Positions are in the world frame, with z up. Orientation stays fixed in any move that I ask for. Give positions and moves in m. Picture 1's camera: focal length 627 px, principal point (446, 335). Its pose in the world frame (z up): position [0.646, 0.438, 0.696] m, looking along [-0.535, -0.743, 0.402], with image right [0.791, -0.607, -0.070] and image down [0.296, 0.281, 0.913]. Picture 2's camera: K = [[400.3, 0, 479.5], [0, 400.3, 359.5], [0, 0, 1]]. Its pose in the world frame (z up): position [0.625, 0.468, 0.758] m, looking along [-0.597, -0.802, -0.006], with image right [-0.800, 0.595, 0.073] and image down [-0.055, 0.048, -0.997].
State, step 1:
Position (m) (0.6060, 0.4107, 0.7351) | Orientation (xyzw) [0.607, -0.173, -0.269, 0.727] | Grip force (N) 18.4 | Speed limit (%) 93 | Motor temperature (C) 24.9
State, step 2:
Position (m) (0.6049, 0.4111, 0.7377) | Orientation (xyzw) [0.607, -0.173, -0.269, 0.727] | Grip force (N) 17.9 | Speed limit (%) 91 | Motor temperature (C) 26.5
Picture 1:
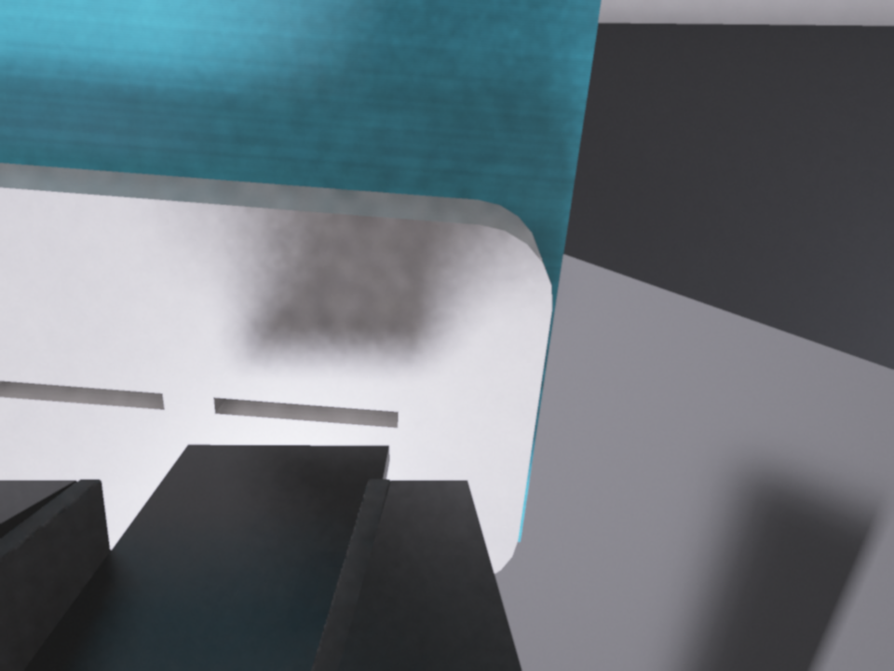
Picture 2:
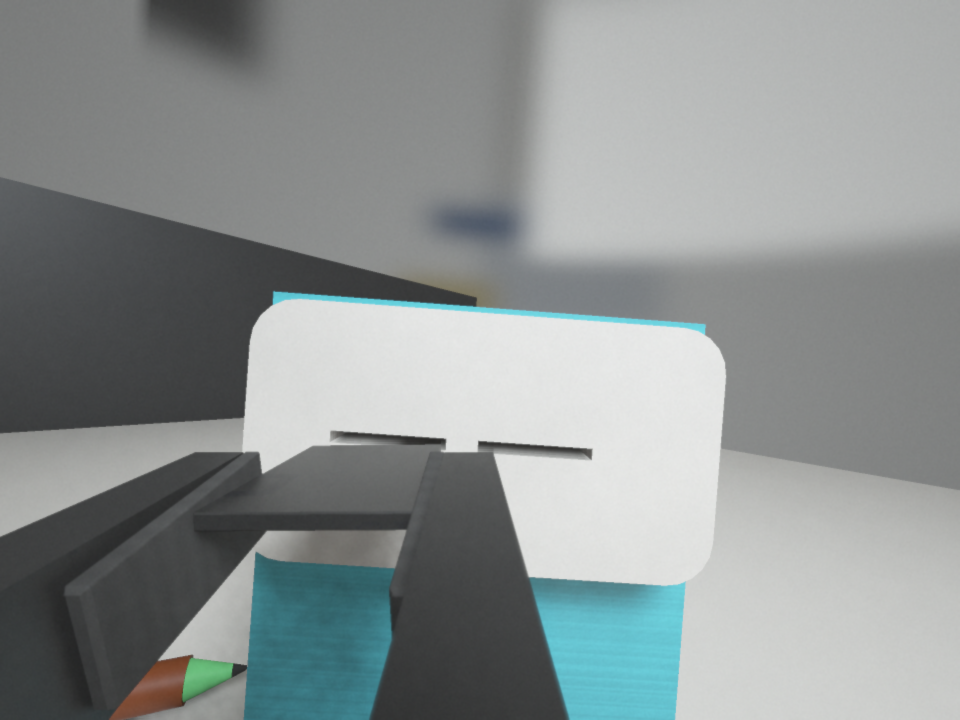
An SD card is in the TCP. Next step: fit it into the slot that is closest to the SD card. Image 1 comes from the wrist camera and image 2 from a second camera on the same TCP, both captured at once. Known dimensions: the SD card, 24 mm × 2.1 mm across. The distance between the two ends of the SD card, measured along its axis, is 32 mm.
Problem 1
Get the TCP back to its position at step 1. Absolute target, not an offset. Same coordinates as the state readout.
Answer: (0.6060, 0.4107, 0.7351)
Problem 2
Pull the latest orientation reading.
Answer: [0.607, -0.173, -0.269, 0.727]
